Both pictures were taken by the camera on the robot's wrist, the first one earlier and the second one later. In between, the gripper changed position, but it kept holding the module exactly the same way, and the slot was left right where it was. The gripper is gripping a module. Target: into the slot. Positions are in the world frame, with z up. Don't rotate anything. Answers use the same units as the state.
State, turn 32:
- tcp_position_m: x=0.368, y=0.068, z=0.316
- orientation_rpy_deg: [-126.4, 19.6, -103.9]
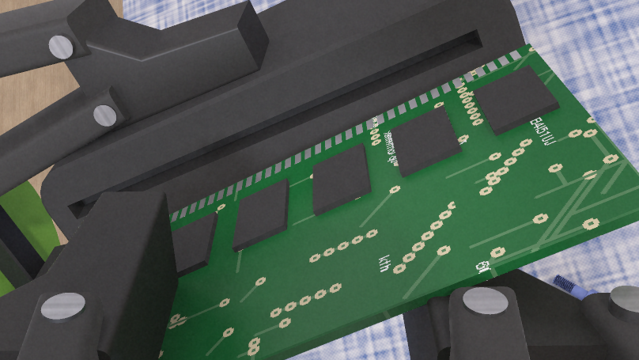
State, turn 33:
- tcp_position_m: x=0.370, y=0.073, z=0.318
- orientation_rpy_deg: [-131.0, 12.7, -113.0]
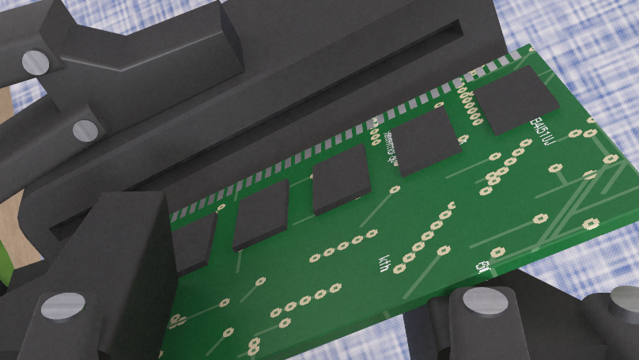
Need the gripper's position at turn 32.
x=0.368, y=0.068, z=0.316
